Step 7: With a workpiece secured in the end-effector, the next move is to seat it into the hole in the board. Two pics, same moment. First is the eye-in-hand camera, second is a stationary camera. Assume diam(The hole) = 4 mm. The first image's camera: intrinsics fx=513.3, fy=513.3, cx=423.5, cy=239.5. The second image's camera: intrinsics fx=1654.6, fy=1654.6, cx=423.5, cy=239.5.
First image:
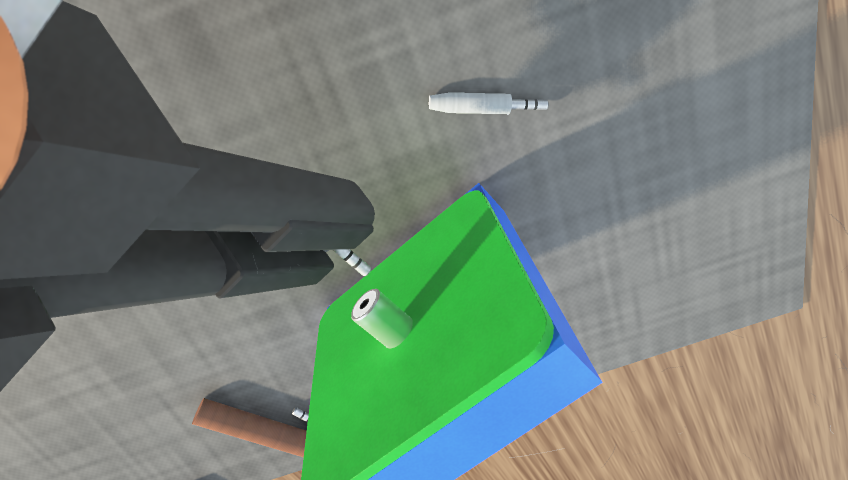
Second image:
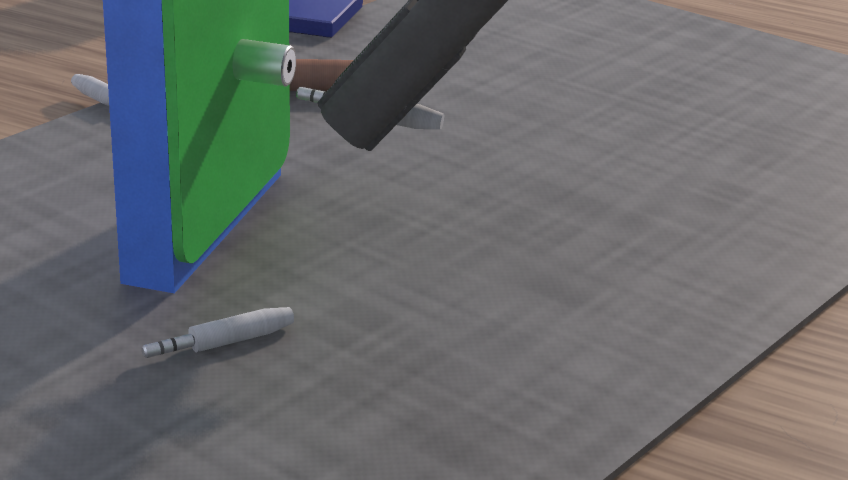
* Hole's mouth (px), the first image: (364, 303)
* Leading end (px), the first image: (368, 272)
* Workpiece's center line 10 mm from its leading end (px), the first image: (343, 251)
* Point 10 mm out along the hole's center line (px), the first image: (340, 283)
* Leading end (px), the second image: (297, 92)
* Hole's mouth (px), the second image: (289, 66)
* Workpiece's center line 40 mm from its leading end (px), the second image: (434, 120)
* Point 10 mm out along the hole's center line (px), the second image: (322, 70)
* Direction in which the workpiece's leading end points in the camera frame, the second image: [-0.96, -0.21, 0.17]
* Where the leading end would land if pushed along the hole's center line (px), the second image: (281, 90)
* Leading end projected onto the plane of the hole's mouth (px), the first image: (379, 282)
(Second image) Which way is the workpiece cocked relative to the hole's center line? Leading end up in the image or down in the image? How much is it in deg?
Up, 3°
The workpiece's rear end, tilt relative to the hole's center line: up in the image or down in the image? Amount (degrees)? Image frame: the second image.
Down, 3°
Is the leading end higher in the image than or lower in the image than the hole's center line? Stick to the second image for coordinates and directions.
Lower
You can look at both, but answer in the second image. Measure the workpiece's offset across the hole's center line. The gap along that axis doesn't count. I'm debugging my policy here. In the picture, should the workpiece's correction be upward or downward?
Upward
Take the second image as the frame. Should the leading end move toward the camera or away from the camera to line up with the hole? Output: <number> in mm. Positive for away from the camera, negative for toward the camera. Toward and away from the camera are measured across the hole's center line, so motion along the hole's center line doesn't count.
3.8
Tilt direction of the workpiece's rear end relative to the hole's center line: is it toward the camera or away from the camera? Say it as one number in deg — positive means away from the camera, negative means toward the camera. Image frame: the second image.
4
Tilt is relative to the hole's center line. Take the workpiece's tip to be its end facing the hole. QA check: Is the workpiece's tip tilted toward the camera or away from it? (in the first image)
The tip is tilted 5° toward the camera.
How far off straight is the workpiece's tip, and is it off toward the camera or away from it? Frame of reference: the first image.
5°, toward the camera
